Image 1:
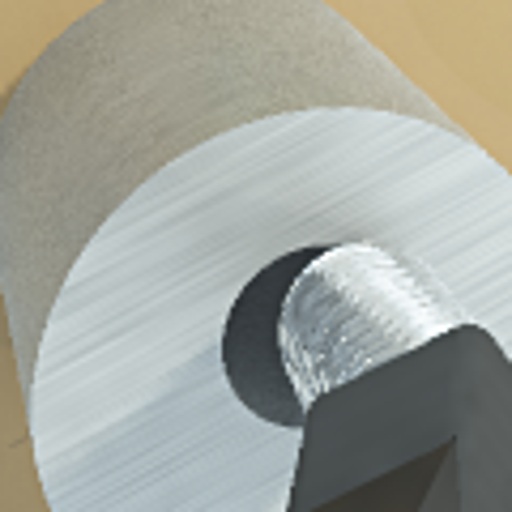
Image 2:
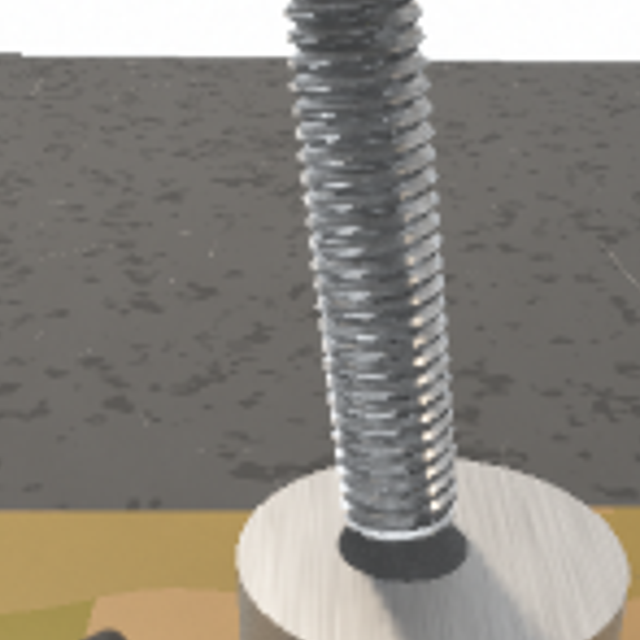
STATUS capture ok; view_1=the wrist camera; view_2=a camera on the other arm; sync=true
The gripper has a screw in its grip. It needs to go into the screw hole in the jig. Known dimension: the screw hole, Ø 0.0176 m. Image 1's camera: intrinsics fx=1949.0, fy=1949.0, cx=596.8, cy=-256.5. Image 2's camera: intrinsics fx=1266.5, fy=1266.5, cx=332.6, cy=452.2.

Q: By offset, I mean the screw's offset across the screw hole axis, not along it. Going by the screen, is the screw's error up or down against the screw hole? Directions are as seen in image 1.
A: The error is up on the screen.

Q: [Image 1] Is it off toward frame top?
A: Yes

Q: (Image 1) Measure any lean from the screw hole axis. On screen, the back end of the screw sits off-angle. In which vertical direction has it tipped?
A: Up

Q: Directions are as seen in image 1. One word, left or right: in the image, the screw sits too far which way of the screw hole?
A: right

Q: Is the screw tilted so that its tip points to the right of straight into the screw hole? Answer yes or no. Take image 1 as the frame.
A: yes
